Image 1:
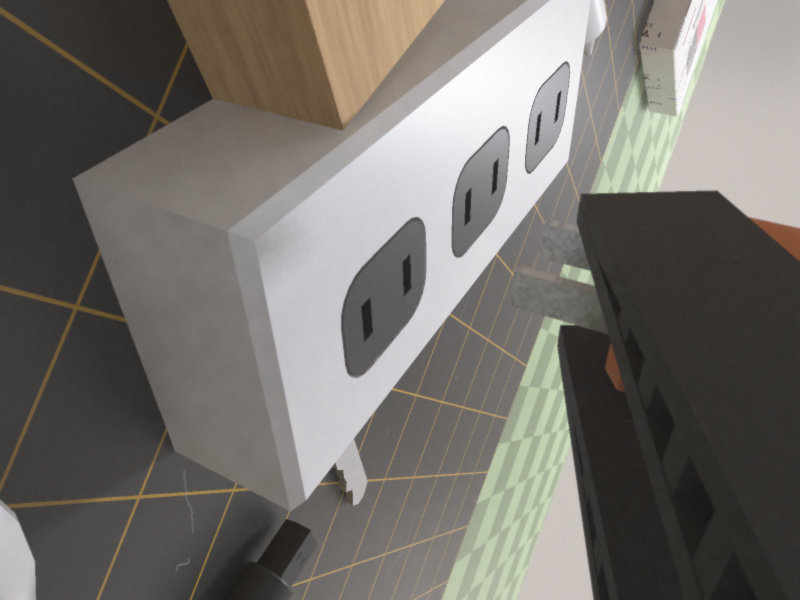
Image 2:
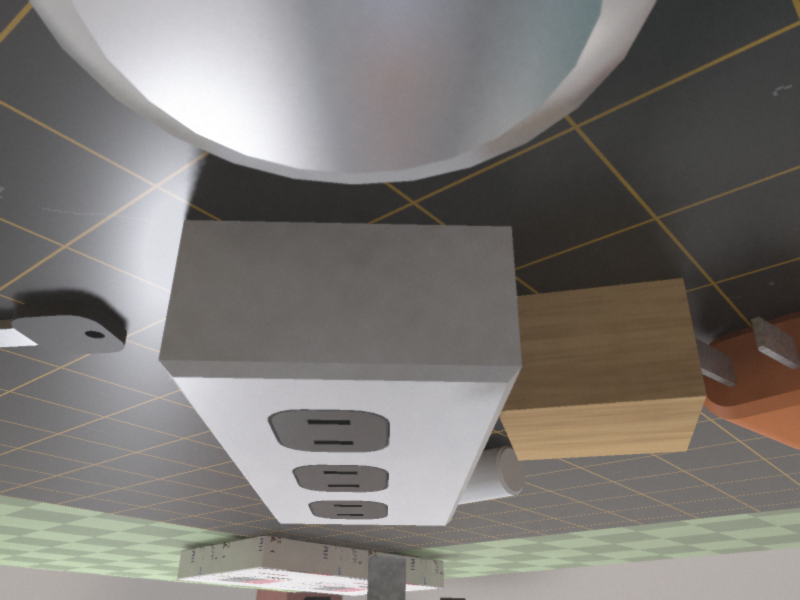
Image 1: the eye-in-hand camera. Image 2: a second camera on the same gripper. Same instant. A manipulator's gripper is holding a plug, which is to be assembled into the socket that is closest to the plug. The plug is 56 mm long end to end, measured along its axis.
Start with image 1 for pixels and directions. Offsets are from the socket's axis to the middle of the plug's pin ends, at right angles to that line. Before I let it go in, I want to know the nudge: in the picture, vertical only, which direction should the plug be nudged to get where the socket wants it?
Down

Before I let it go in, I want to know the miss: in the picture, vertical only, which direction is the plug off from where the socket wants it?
Up

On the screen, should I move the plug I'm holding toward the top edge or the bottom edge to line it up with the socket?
bottom

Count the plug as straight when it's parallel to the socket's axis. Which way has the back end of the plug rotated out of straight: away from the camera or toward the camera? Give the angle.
Away from the camera, 3°

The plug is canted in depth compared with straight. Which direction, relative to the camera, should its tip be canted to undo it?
Away from the camera

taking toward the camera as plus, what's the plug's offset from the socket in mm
+2.5 mm

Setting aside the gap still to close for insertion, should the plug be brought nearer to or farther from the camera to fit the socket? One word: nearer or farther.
farther

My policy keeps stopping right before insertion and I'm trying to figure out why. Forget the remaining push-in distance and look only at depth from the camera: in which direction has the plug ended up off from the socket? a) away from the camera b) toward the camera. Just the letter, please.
b

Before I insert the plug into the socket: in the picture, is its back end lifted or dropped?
Lifted

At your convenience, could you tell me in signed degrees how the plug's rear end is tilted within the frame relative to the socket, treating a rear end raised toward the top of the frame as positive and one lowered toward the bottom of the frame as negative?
+2°

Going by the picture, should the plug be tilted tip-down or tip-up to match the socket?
tip-up
